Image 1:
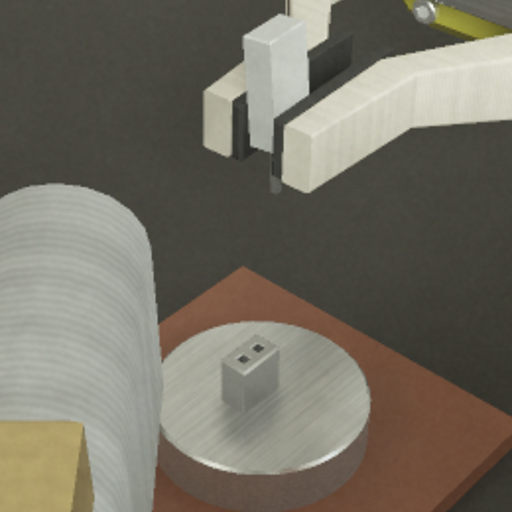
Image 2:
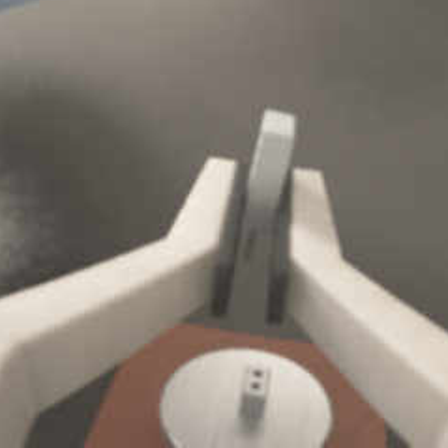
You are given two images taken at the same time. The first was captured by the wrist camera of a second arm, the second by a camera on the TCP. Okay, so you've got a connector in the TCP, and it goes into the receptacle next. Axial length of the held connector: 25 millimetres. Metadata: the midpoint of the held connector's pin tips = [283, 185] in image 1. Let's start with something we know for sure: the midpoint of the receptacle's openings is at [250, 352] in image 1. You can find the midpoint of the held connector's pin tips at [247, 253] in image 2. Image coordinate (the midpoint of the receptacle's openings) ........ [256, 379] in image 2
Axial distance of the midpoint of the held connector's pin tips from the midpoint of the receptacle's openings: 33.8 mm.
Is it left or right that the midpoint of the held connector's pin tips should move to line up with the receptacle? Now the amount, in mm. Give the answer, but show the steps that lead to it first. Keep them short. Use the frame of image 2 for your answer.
Tip at [247, 253], receptacle at [256, 379]
Gap along the axis ≈ 33.8 mm
Pushed straight in, it lands at [232, 378]
Its miss has a component of 23.8 px left
Scale that way ≈ 5.09 px/mm
Offset = 23.8 / 5.09 = 4.7 mm
So: 4.7 mm right

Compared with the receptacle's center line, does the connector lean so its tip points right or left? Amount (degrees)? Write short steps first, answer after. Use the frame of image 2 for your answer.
Tip at [247, 253]
20 mm back along its center line: [273, 151]
If it were straight, that would be at [259, 148]
The difference has a component of 13.7 px right
At about 6.74 px/mm, that's 13.7 / 6.74 = 2.0 mm
Its upper end leans asin(2.0 / 20) = 6° that way, so its tip points left
So: 6 degrees left

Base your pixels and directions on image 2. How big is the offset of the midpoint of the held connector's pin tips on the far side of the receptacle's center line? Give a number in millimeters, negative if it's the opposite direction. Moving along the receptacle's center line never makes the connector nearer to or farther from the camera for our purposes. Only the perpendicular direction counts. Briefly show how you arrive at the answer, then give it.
Image 2: tip at [247, 253], receptacle at [256, 379]
Image 1: tip at [283, 185], receptacle at [250, 352]
Let g be the gap along the axis, d the offset away from image 2's camera, and s the offset to the right in image 2
s ≈ -4.7 mm
In image 2 it looks 20.8 mm out along the axis: 0.63 g + 0.77 d + 0.02 s = 20.8
In image 1 it looks 23.7 mm out along the axis: 0.75 g - 0.53 d + 0.41 s = 23.7
Solving: g = 33.8 mm, d = -0.5 mm
So: -0.5
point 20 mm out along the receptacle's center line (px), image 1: [253, 251]
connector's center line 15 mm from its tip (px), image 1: [278, 92]
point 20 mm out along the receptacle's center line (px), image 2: [266, 312]
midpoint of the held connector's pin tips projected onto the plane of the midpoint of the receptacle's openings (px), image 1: [276, 363]
